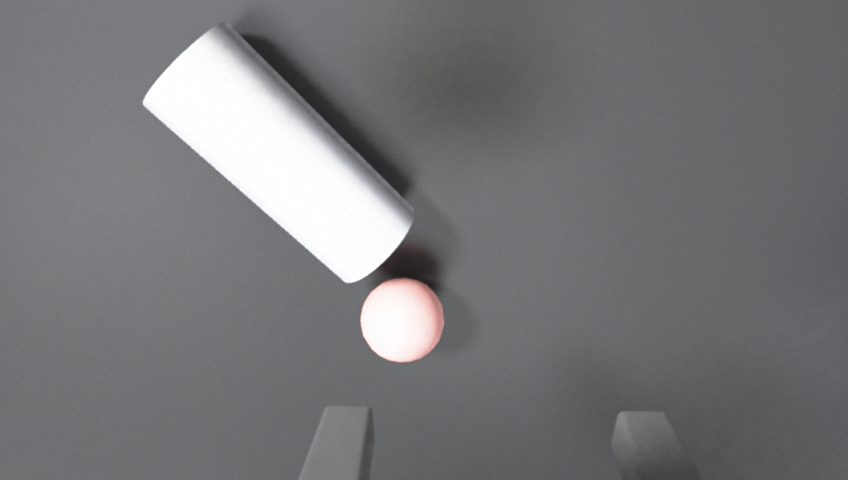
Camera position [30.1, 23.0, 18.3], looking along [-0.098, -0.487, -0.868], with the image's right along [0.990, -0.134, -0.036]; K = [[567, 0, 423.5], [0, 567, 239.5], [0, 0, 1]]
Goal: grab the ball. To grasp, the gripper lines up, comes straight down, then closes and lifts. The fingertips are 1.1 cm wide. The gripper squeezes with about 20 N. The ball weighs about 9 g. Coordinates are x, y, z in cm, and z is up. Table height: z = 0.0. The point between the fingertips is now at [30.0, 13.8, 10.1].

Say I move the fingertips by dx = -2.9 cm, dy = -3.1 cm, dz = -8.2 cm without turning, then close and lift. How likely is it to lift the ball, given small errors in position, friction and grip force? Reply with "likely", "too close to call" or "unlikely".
too close to call

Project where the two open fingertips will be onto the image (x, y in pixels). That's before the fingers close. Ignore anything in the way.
[336, 315] and [471, 316]

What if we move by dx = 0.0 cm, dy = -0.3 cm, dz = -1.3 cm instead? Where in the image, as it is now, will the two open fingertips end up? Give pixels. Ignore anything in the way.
[382, 390] and [599, 394]

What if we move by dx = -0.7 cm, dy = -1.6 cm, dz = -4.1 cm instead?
[376, 353] and [551, 355]

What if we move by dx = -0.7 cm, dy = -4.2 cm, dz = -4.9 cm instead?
[394, 398] and [549, 401]

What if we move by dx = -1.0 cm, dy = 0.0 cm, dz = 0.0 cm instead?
[327, 428] and [565, 432]

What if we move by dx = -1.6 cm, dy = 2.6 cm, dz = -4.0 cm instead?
[308, 228] and [507, 229]

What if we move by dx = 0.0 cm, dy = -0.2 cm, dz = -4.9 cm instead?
[394, 294] and [569, 296]
